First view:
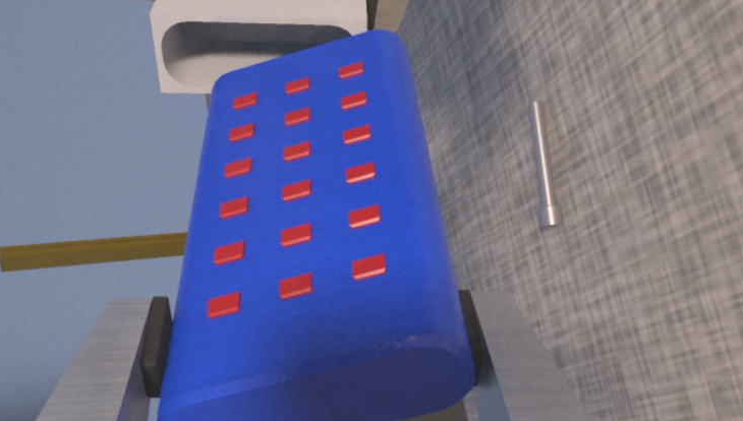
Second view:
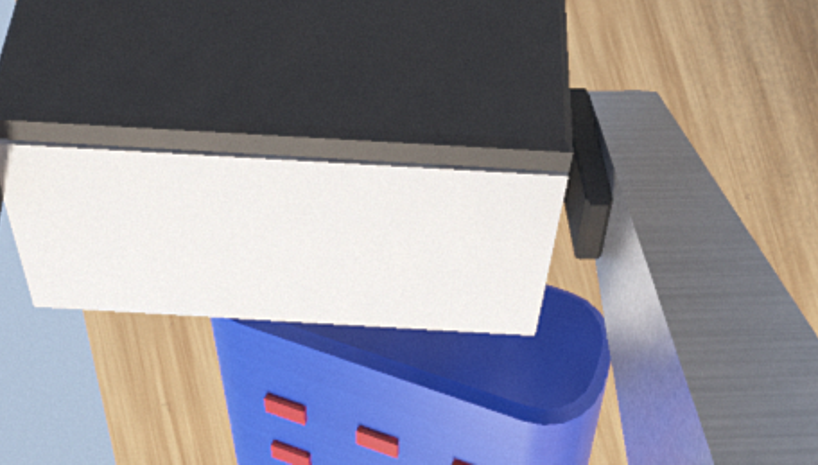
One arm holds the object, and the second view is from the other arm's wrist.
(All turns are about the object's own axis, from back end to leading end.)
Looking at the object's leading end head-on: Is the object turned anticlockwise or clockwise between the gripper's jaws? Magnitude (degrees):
Clockwise, 18°
